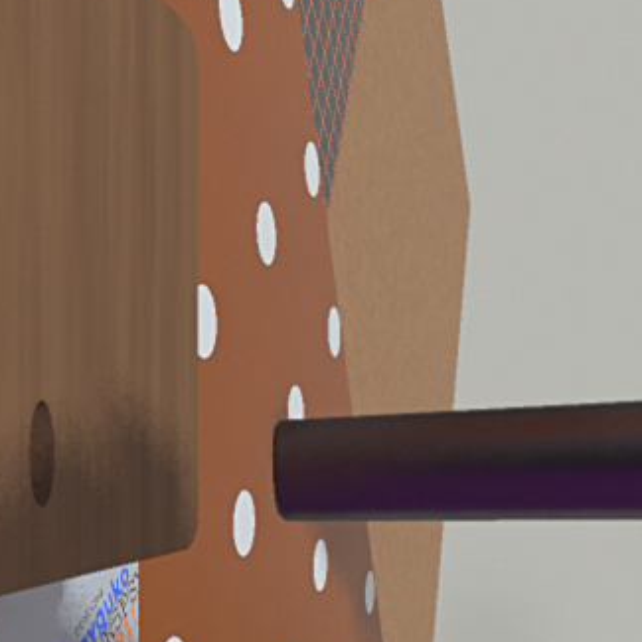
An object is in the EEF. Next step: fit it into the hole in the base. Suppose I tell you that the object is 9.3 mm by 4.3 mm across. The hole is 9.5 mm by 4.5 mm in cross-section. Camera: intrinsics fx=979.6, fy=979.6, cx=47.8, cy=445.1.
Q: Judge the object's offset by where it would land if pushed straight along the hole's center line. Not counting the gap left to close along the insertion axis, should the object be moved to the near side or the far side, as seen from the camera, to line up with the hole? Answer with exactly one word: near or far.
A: near
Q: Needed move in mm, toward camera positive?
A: 13.6 mm
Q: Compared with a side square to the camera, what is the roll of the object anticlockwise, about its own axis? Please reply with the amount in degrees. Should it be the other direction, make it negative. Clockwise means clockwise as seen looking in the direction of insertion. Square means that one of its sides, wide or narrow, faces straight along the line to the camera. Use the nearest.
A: 1
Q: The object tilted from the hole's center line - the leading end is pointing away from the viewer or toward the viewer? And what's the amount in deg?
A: 0°
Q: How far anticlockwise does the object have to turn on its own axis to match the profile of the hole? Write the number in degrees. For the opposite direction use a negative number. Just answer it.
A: 0
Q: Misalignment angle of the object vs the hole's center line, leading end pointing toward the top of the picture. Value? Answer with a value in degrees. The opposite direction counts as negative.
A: -2
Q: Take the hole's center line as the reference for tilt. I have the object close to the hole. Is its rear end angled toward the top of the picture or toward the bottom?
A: Top
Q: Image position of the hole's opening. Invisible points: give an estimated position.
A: (42,453)
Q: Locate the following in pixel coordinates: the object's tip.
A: (277,470)
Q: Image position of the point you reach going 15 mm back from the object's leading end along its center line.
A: (454,465)
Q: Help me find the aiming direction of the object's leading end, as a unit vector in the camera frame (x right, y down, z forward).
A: [-0.87, 0.04, 0.49]
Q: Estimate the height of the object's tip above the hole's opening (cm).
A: 1.70
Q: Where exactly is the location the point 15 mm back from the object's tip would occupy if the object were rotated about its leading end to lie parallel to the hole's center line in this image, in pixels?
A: (454,472)
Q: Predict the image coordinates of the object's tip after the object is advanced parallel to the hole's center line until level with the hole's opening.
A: (109,468)
